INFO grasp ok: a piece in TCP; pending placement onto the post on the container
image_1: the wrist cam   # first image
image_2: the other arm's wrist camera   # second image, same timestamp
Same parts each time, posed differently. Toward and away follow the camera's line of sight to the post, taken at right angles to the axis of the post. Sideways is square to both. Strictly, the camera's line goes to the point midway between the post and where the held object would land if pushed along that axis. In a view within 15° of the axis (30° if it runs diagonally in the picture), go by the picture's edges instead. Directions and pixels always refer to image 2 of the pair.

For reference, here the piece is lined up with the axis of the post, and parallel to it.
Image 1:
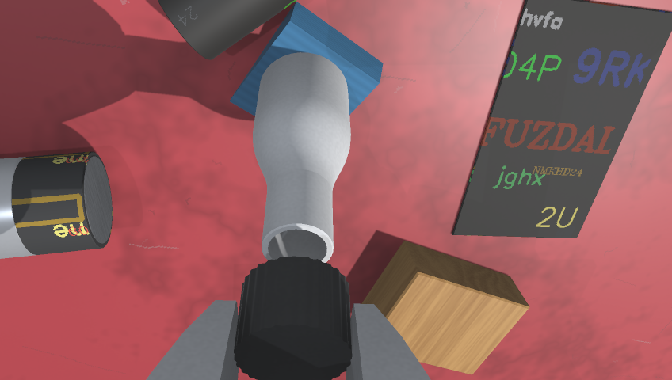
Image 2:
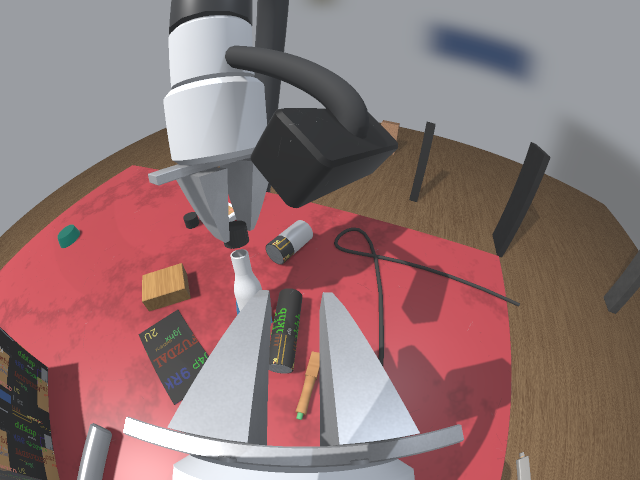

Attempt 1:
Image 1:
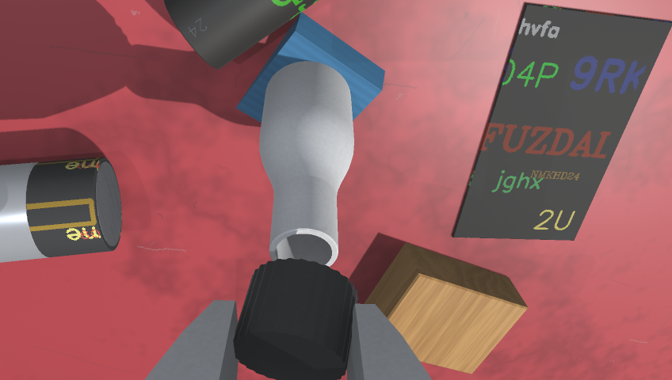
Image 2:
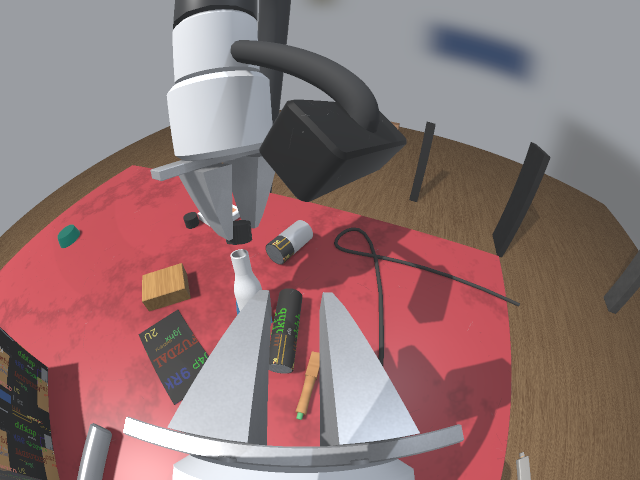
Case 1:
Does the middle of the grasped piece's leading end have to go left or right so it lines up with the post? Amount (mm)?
2.1 mm left
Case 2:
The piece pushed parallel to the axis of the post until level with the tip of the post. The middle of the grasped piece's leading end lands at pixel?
x=242, y=255

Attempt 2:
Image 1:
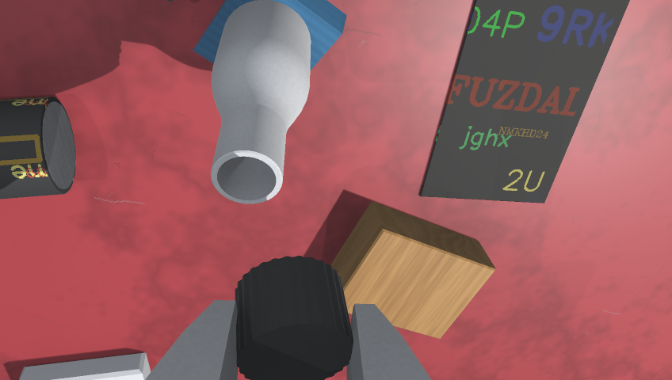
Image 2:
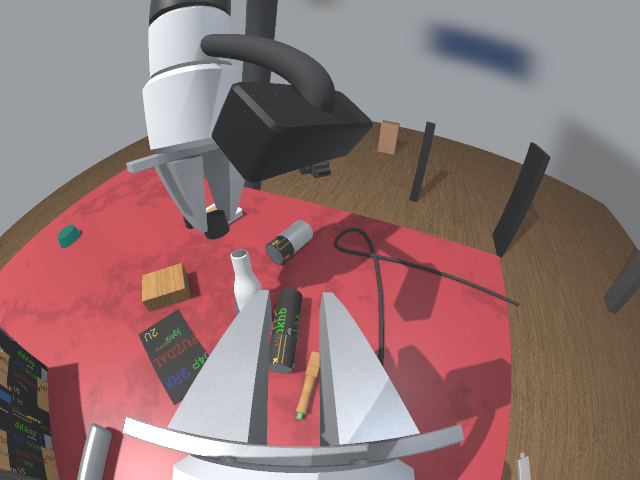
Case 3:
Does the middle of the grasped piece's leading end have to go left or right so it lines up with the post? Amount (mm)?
12.6 mm right
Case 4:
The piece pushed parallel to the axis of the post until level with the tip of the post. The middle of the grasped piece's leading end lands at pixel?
x=223, y=255

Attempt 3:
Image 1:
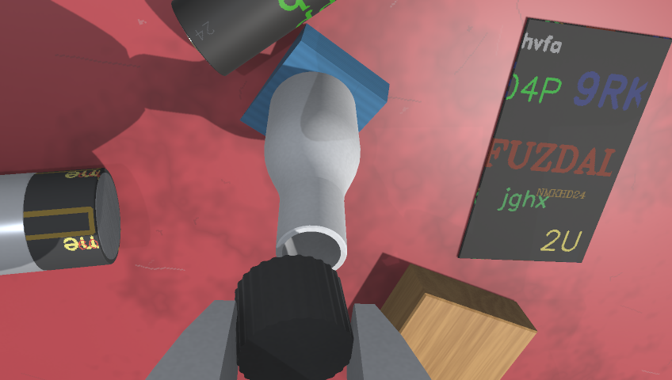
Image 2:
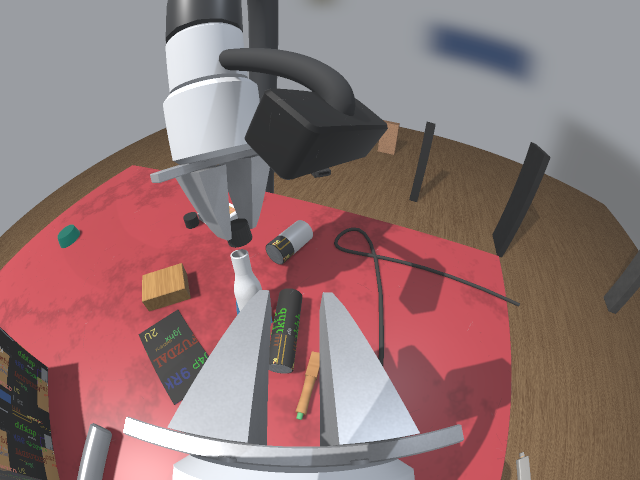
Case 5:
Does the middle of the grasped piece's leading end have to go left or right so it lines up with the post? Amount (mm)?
3.2 mm left
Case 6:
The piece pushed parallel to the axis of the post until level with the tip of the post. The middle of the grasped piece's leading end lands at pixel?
x=242, y=251

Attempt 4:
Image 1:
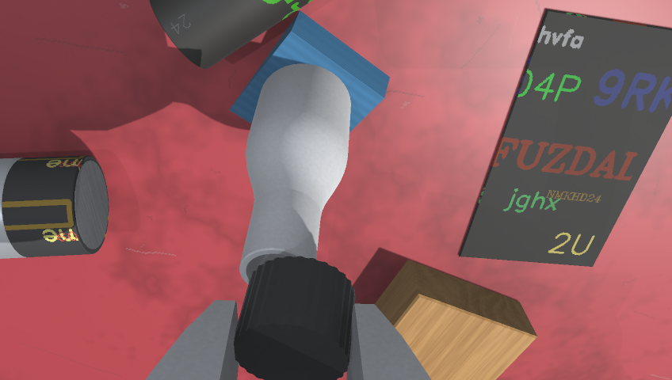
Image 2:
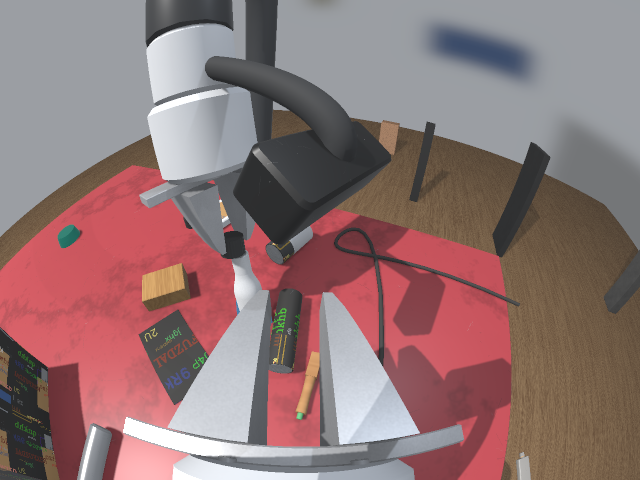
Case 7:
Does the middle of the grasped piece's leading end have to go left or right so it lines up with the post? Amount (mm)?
4.5 mm right
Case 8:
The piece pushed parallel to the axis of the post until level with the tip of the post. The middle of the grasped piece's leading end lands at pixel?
x=233, y=256
